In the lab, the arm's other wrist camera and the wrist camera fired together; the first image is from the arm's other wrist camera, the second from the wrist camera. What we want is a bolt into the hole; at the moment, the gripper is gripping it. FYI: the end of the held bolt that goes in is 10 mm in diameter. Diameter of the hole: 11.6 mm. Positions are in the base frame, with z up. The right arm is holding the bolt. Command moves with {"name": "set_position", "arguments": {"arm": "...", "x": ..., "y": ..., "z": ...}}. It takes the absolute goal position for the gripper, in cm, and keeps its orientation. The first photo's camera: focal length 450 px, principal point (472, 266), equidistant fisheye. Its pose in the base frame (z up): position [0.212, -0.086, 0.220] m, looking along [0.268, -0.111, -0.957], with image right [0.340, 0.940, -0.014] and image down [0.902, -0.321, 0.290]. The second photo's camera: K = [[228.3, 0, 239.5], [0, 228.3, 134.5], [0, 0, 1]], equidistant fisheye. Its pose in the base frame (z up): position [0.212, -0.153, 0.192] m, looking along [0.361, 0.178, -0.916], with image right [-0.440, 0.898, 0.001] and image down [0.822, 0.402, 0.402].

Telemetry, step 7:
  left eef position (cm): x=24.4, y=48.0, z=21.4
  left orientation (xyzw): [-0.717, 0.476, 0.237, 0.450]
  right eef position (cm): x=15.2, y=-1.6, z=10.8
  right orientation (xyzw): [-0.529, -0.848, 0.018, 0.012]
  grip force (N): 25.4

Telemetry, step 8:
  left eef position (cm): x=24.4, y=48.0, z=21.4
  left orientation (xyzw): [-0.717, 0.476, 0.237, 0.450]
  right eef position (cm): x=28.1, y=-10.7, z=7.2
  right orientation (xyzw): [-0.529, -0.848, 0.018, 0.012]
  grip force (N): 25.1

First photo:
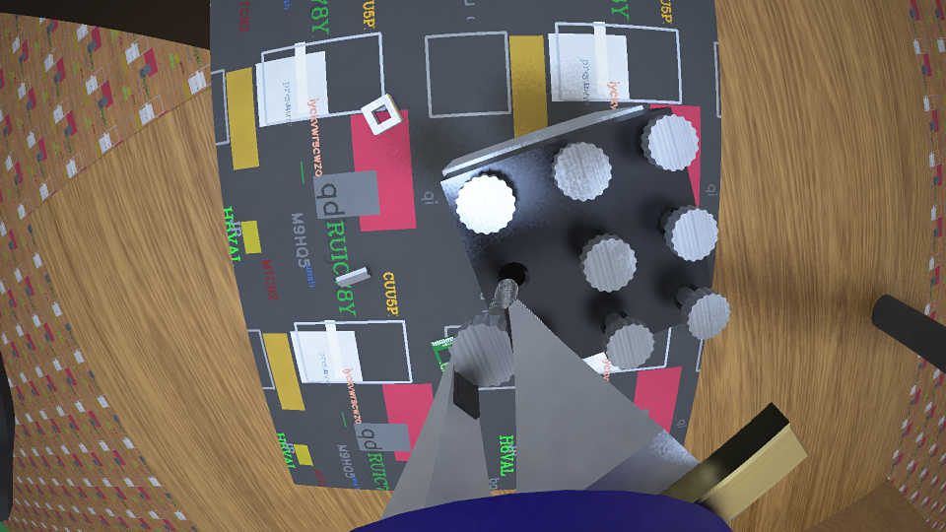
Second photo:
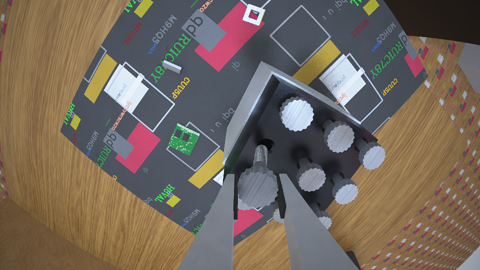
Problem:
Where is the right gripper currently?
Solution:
x=28.1, y=-10.7, z=7.2
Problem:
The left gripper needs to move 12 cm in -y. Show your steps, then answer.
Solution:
Now at x=24.4, y=48.0, z=21.4
Move by x=0.0, y=-12.0, z=0.0
x: 24.4 + 0.0 = 24.4
y: 48.0 - 12.0 = 36.0
z: 21.4 + 0.0 = 21.4
So: {"name": "set_position", "arguments": {"arm": "left", "x": 24.4, "y": 36.0, "z": 21.4}}
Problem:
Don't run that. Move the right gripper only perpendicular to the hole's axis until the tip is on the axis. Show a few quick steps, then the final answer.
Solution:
Now at x=28.1, y=-10.7, z=7.2
Move by x=-0.2, y=0.4, z=0.0
x: 28.1 - 0.2 = 27.9
y: -10.7 + 0.4 = -10.3
z: 7.2 + 0.0 = 7.2
So: {"name": "set_position", "arguments": {"arm": "right", "x": 27.9, "y": -10.3, "z": 7.2}}
